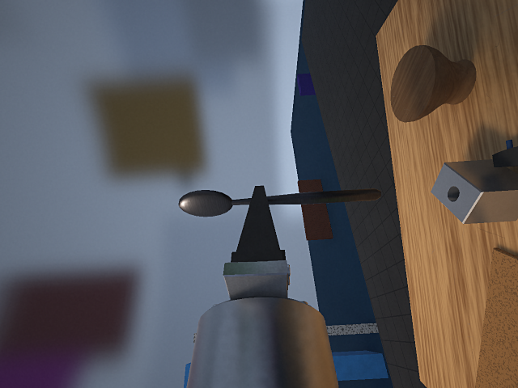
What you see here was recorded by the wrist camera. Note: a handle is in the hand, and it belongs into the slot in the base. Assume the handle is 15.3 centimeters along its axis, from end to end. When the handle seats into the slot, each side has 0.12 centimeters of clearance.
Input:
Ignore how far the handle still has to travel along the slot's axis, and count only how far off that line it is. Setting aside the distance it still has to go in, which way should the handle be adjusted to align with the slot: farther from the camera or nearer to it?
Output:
Nearer
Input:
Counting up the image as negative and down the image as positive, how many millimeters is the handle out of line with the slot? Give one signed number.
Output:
-3 mm
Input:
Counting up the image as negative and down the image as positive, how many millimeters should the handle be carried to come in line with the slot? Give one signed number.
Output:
+3 mm
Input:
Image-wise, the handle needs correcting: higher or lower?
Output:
Lower
